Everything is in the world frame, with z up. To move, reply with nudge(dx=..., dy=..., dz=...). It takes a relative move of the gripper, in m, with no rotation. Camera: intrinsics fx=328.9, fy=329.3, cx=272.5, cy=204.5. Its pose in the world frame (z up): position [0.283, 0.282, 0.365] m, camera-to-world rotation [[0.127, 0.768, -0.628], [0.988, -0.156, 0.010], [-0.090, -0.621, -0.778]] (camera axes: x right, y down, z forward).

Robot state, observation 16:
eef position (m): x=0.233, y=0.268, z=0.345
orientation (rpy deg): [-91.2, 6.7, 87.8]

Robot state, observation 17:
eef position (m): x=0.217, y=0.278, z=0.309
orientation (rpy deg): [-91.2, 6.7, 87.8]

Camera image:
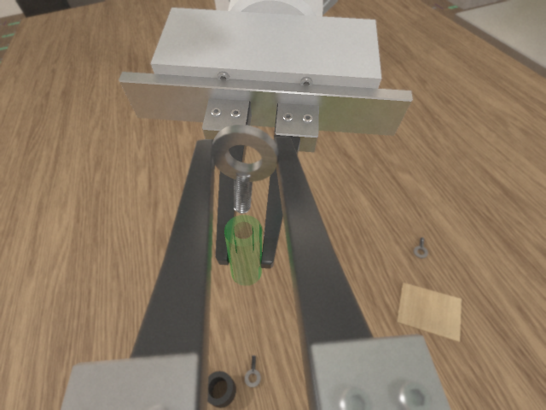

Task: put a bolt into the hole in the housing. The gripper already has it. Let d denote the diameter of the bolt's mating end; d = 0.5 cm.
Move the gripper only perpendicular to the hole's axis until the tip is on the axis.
nudge(dx=0.004, dy=0.000, dz=0.000)
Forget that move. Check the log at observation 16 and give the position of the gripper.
x=0.233, y=0.268, z=0.345
